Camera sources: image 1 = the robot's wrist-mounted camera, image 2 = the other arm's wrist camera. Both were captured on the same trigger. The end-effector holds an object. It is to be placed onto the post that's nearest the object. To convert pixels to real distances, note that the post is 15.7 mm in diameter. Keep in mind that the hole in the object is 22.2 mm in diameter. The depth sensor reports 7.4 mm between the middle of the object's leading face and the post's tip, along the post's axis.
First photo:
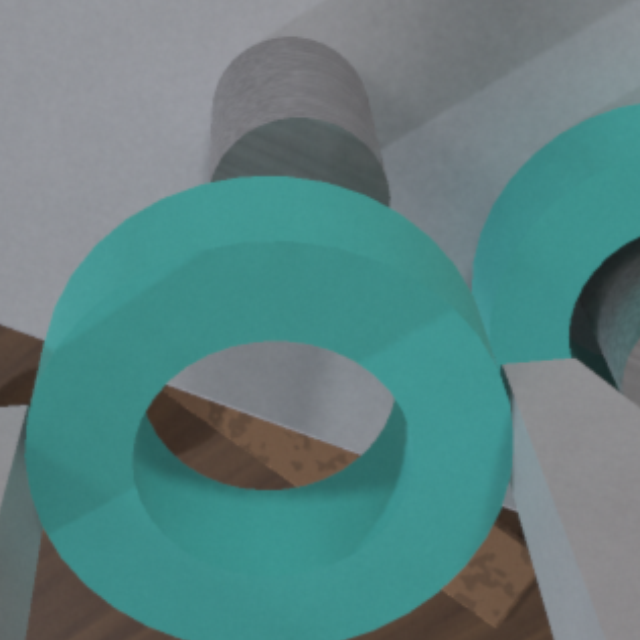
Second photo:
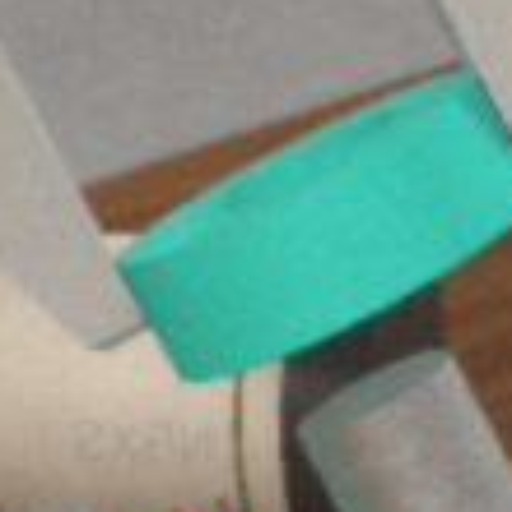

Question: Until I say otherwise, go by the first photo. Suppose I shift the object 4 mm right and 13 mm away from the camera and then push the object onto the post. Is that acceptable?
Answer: No. That move goes the wrong way. Shift the object 4 mm right and 13 mm toward the camera. Then push it straight on.
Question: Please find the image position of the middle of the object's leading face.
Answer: (270, 384)
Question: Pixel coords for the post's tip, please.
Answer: (299, 205)
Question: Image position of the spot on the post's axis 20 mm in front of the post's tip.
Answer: (309, 311)
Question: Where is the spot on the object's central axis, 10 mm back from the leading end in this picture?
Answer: (273, 445)
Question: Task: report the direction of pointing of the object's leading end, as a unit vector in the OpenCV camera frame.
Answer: [-0.11, -0.54, 0.83]
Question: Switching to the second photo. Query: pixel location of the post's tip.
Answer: (373, 391)
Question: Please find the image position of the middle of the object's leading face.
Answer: (357, 283)
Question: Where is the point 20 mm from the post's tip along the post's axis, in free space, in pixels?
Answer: (271, 199)
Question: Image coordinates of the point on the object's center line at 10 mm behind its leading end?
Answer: (307, 192)
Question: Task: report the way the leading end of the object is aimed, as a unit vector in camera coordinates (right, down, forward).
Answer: [0.47, 0.88, 0.10]
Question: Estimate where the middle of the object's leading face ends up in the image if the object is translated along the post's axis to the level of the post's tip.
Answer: (392, 350)
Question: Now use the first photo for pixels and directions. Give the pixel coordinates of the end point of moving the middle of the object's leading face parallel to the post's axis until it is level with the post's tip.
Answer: (268, 344)
